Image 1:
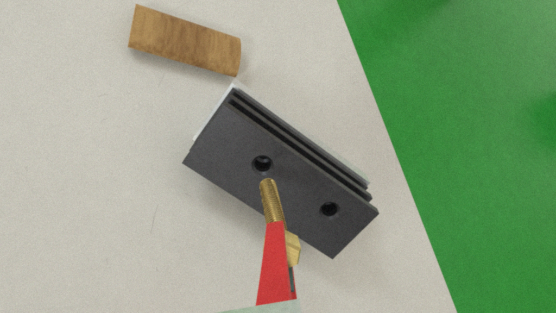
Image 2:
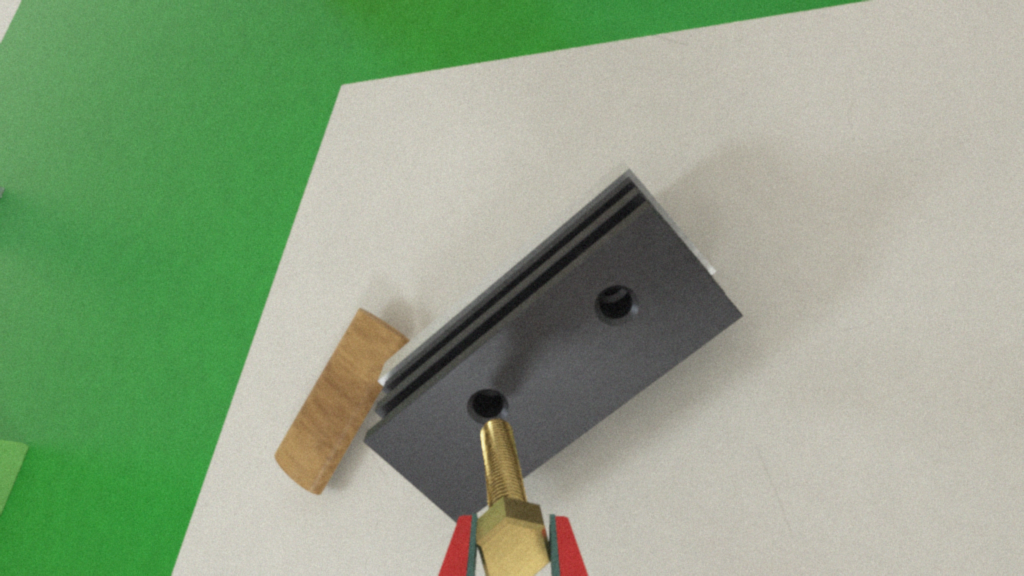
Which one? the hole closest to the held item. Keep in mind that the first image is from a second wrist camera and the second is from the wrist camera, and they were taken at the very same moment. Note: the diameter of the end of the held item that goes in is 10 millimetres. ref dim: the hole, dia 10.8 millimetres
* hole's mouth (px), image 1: (262,165)
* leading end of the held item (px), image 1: (267,184)
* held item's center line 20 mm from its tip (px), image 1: (271,204)
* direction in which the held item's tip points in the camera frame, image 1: [-0.13, -0.46, 0.88]
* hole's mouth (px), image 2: (487,407)
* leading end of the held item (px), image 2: (496,432)
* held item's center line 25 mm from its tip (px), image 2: (503,472)
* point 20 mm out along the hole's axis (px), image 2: (485,441)
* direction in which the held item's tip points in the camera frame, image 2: [-0.09, -0.23, 0.97]
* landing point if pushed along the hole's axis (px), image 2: (498,398)
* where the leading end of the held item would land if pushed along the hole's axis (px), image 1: (268,169)
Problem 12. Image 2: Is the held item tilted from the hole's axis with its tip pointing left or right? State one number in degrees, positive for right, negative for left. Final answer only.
-4.9
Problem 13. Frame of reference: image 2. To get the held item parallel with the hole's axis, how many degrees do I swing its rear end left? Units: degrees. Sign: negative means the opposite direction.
+4.9
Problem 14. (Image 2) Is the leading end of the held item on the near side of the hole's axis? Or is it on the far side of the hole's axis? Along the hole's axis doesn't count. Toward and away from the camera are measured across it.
near side
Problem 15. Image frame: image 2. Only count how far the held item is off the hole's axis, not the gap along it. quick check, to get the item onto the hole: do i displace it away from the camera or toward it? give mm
away from the camera, 3.7 mm
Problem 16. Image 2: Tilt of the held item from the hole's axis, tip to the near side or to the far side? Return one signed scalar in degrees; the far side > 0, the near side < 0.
+7.8
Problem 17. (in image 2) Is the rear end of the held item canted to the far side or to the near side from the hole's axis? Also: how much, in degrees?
7.8 degrees to the near side
